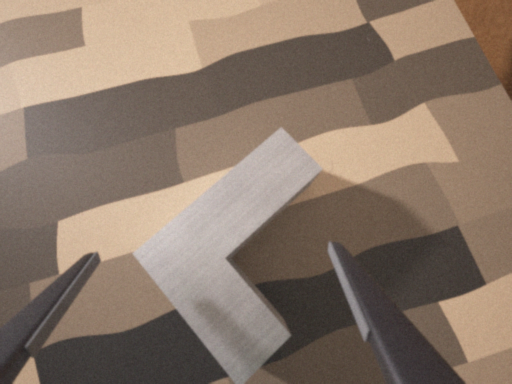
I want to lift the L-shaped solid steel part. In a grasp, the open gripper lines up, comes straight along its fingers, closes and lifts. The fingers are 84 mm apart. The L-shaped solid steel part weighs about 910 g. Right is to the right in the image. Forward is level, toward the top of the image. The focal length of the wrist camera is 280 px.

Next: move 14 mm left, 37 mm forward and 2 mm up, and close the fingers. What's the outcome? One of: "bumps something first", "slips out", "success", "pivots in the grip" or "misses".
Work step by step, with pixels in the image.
Open fingertips: [72, 157] and [288, 149]
Their height above the table: 52 mm
Way in: clear.
Between the pads: nothing. They close 24 mm short of it.
Answer: misses
